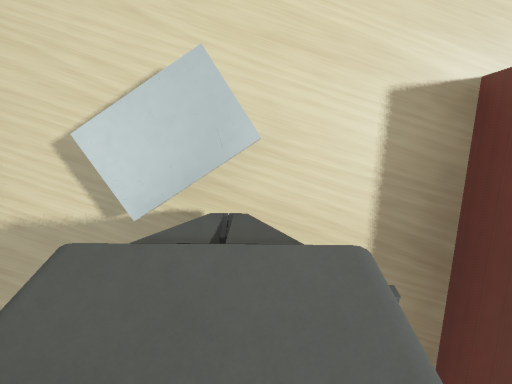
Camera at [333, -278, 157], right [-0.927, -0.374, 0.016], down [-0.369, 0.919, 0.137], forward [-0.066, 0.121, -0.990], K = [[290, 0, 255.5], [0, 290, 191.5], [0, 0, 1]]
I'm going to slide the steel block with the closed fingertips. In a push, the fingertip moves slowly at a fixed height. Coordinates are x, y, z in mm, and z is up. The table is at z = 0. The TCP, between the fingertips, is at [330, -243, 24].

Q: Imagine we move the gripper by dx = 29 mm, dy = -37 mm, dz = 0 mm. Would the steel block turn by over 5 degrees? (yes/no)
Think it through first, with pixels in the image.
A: The push goes from [229, 224] to [199, 127].
In the image, it goes mostly up.
The center of mass is at [174, 137]. Projected to the push's height, it's at [169, 136].
The push's line passes right of the center of mass.
Pushing up, right of the center of mass, turns it counterclockwise.
Answer: yes

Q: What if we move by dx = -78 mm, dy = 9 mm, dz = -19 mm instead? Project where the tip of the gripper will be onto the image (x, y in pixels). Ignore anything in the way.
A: [357, 281]
